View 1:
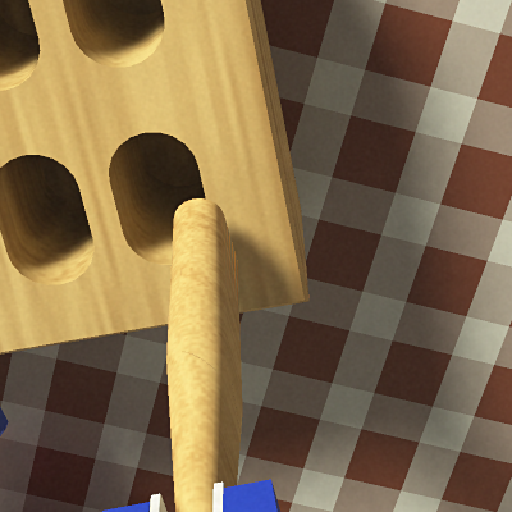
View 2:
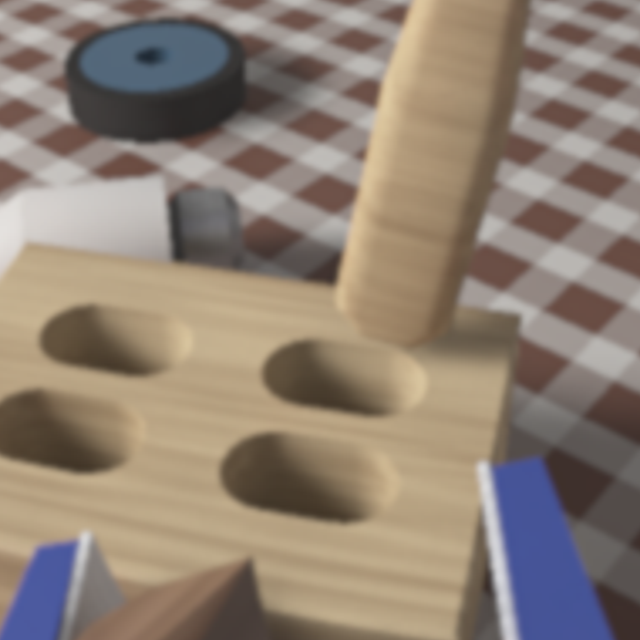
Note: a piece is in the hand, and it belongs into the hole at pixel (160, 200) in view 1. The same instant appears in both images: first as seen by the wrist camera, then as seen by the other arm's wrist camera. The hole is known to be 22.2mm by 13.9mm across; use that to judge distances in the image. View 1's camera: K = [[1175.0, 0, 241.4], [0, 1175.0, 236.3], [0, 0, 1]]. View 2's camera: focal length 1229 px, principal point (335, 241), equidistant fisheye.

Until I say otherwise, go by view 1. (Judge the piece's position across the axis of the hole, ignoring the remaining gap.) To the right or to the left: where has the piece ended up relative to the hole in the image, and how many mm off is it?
To the right, 7.7 mm
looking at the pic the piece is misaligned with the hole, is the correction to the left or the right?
to the left
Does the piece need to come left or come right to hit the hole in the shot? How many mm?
Left, 7.7 mm
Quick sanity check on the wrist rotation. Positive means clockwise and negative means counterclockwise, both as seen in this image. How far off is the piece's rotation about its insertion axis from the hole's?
-2°
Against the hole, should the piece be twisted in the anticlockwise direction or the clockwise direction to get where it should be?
clockwise
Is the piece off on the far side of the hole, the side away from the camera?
Yes
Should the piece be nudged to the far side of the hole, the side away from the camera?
No
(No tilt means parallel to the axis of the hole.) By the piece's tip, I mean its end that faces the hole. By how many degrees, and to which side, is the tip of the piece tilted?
4° to the left
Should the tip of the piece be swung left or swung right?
It should be swung right.
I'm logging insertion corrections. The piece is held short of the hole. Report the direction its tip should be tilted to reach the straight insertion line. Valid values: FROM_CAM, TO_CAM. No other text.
FROM_CAM
